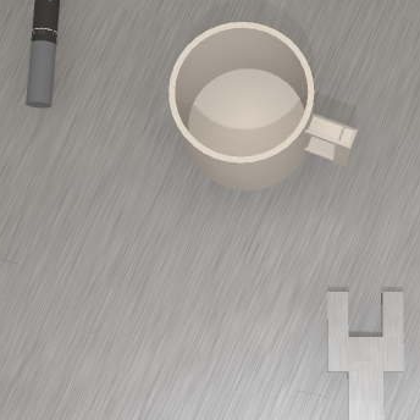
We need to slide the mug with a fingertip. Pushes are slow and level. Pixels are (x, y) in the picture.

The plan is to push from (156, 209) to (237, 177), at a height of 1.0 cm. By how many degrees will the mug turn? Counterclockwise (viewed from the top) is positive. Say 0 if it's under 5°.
19
